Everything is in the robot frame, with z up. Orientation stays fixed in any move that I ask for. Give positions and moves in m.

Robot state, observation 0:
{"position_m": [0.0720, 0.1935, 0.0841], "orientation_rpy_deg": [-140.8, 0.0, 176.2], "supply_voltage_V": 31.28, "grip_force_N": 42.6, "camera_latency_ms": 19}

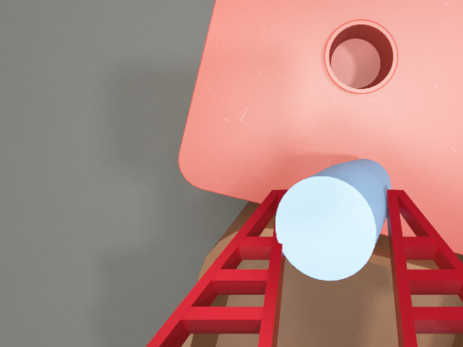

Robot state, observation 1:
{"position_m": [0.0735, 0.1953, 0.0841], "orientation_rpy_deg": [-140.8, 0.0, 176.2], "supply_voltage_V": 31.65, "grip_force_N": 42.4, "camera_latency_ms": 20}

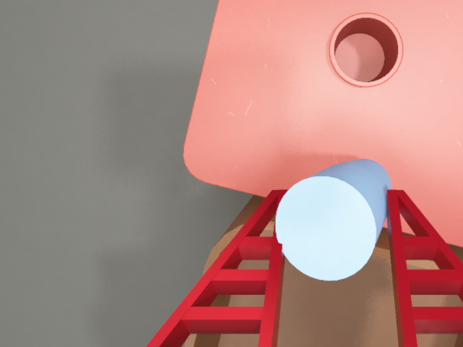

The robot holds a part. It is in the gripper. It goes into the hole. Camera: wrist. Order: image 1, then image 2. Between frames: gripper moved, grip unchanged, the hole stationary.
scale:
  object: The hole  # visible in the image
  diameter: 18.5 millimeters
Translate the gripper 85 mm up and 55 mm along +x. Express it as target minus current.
[0.0550, 0.0000, 0.0850]
